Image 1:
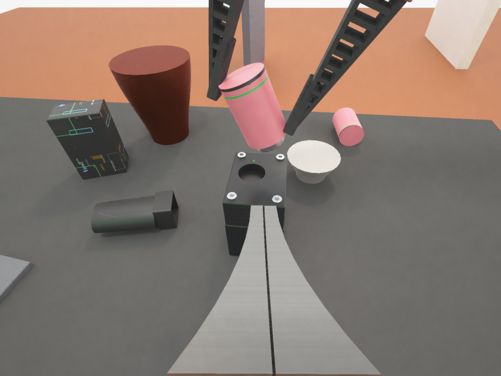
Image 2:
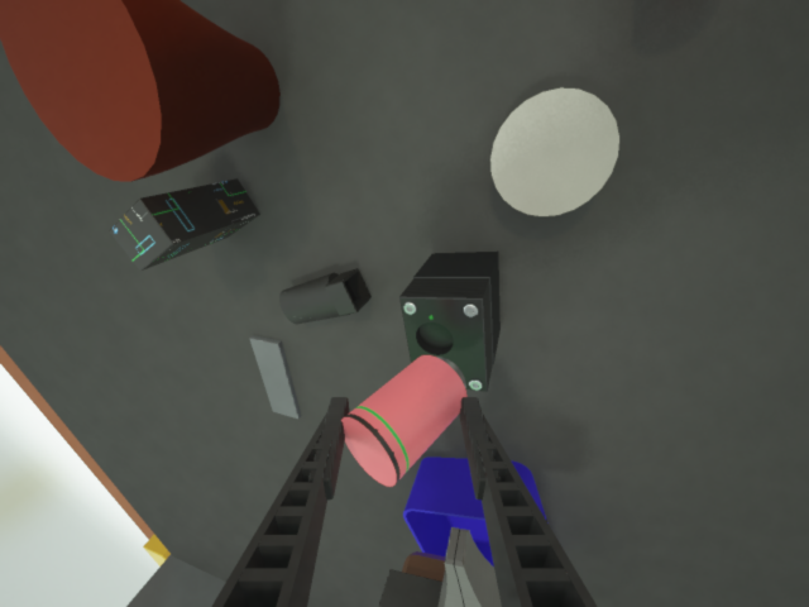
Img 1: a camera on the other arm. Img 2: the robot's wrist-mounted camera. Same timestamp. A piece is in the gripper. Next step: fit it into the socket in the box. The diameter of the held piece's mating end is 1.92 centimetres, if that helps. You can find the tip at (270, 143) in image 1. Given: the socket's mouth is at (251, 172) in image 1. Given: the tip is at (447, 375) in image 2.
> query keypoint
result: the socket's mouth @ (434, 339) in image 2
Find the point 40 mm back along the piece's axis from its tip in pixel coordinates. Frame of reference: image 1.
(246, 87)
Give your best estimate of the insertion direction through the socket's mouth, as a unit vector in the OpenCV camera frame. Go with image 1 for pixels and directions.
[0.03, 0.71, 0.70]
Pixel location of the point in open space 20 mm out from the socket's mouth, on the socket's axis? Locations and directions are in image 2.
(422, 363)
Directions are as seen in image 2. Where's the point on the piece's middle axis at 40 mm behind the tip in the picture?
(381, 437)
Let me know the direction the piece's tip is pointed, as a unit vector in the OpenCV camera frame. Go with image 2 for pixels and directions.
[0.66, -0.41, 0.63]
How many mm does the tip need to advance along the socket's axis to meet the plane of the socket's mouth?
26.7 mm
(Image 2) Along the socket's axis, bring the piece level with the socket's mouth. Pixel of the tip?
(460, 341)
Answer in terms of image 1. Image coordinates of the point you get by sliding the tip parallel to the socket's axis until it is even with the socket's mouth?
(270, 173)
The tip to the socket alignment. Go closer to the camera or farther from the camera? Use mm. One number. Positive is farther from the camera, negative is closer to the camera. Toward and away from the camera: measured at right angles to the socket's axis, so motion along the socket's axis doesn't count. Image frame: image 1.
1.5
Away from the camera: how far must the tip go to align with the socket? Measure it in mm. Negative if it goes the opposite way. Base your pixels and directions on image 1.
1.5
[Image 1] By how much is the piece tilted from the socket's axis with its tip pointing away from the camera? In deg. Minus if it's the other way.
-3
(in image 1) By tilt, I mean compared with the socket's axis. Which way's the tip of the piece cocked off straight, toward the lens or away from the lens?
Toward
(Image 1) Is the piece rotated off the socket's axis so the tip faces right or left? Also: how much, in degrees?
Right, 22 deg
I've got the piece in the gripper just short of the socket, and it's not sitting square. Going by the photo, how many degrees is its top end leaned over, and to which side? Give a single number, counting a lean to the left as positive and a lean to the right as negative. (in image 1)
22°
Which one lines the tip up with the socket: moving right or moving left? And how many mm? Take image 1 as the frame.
Left, 13.2 mm
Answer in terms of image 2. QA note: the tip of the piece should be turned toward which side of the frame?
Left
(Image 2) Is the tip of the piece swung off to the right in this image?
Yes.
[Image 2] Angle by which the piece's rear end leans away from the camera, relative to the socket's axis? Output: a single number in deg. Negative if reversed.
8
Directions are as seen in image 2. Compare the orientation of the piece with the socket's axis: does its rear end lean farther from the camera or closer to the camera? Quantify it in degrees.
Farther, 8 deg
